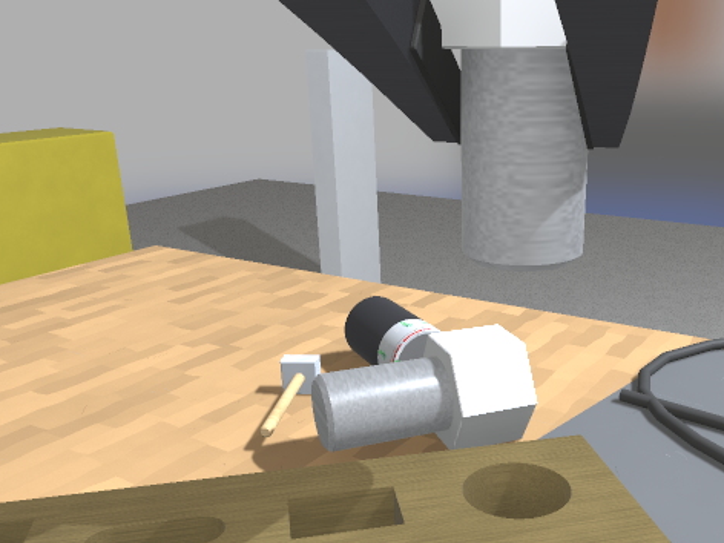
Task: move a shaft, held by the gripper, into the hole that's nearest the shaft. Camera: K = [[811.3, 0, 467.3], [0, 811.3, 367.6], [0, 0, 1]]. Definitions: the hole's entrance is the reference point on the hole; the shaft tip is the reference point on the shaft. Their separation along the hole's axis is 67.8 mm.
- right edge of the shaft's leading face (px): x=574, y=258
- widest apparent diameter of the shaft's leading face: 104 px
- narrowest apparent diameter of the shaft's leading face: 26 px
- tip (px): x=521, y=257

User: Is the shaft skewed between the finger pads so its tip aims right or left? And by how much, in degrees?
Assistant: 0°
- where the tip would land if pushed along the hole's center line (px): x=516, y=489
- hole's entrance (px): x=516, y=489
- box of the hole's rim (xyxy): [462, 462, 571, 518]
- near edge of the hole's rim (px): x=515, y=518
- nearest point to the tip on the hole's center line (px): x=521, y=257
